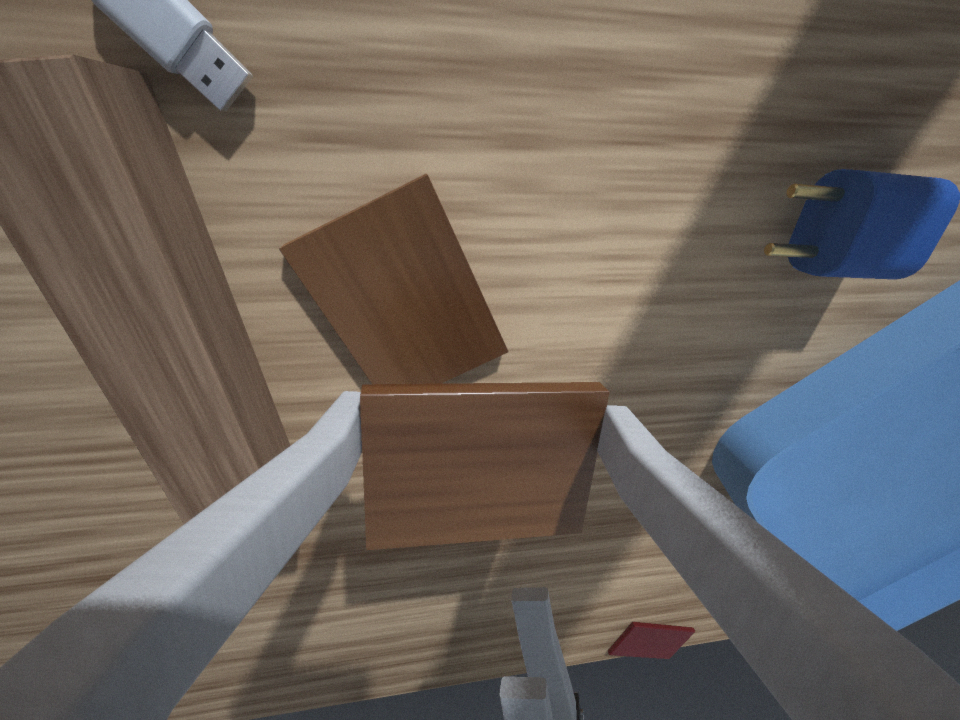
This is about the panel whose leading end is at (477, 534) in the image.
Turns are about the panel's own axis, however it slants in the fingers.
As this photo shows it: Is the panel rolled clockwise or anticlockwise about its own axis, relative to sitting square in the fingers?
anticlockwise
